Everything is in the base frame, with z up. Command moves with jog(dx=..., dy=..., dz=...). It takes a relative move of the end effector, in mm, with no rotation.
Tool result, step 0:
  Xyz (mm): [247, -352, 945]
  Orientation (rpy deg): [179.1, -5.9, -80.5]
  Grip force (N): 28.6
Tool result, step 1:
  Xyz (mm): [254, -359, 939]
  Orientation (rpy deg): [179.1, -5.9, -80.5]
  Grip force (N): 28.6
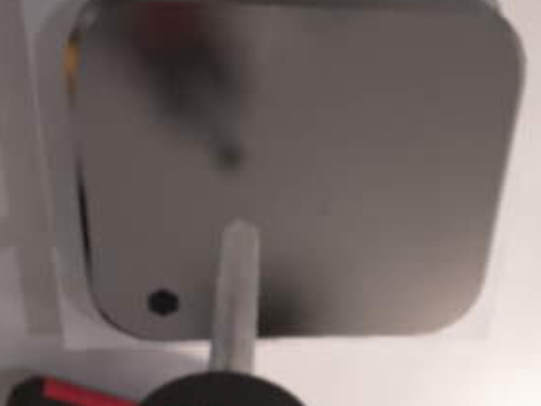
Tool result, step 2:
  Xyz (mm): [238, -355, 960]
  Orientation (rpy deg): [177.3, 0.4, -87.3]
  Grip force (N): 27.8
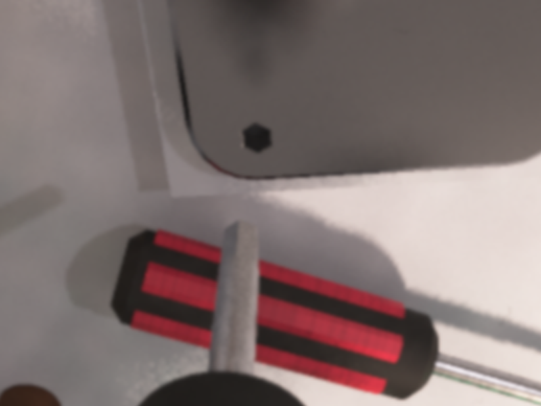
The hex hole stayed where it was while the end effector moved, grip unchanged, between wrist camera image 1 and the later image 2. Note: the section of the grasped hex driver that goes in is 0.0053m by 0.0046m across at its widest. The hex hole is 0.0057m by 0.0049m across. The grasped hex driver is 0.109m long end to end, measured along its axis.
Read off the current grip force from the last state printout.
27.8 N
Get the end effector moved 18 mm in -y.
jog(dx=0, dy=-18, dz=0)
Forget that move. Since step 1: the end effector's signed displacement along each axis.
[-16, 4, 21]
